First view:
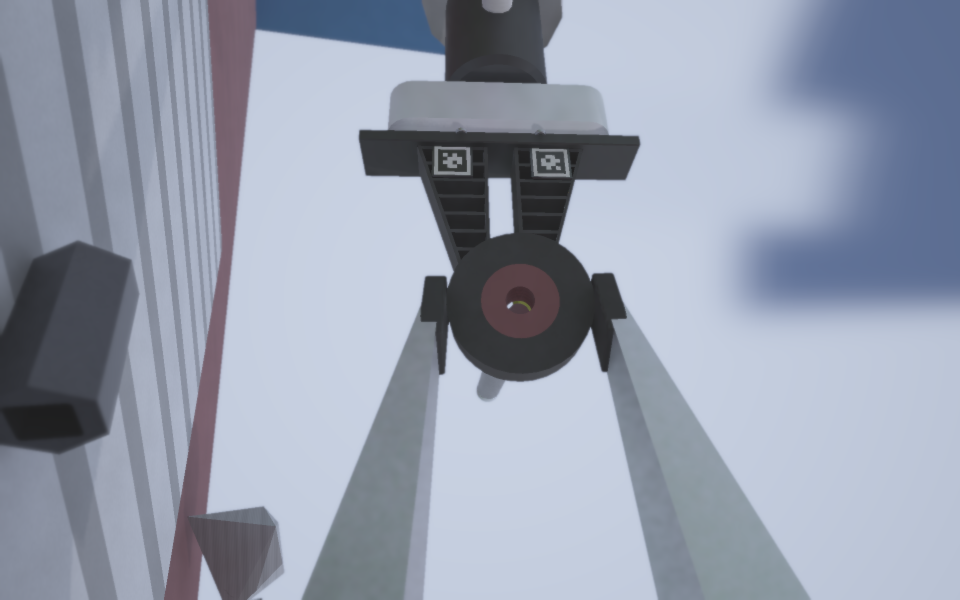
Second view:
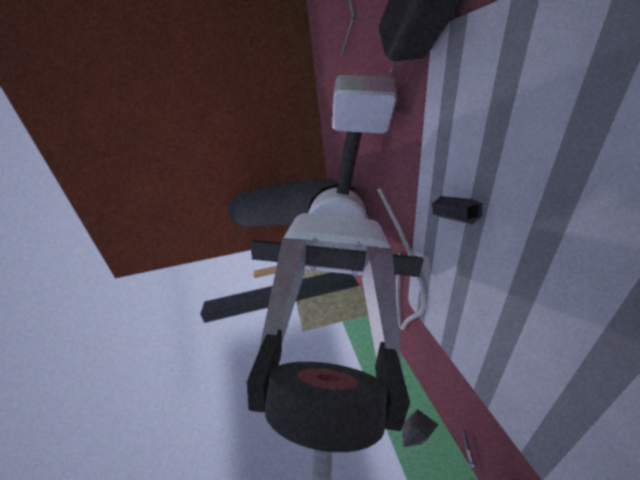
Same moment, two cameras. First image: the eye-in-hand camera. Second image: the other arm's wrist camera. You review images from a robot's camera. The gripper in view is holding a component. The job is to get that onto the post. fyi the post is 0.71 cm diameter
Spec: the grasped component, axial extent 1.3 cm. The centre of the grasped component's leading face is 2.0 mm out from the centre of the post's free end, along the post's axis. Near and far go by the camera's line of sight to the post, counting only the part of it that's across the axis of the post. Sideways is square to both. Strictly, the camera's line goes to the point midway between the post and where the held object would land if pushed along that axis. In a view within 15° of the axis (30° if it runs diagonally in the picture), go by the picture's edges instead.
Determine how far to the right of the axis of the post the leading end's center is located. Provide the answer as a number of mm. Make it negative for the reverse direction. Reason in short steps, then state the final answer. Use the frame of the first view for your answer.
Leading end at (518, 313), post at (518, 314)
Gap along the axis ≈ 2.0 mm
Pushed straight on, it lands at (517, 315)
Its miss has a component of 0.3 px to the left
Scale that way ≈ 3.22 px/mm
Offset = 0.3 / 3.22 = 0.1 mm
Answer: -0.1

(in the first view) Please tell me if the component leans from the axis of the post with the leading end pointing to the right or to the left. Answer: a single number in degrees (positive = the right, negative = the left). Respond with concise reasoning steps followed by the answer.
Leading end at (518, 313)
10 mm back along its center line: (519, 303)
If it were straight, that would be at (522, 303)
The difference has a component of 2.5 px to the left
At about 3.44 px/mm, that's 2.5 / 3.44 = 0.7 mm
Its back end leans asin(0.7 / 10) = 4° that way, so its leading end points to the right
Answer: +4
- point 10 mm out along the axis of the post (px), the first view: (522, 304)
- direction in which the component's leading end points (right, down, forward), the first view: [0.02, 0.32, 0.95]
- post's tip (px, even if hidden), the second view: (322, 423)
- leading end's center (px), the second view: (323, 416)
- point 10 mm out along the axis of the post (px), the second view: (323, 392)
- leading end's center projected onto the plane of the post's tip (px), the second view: (323, 423)
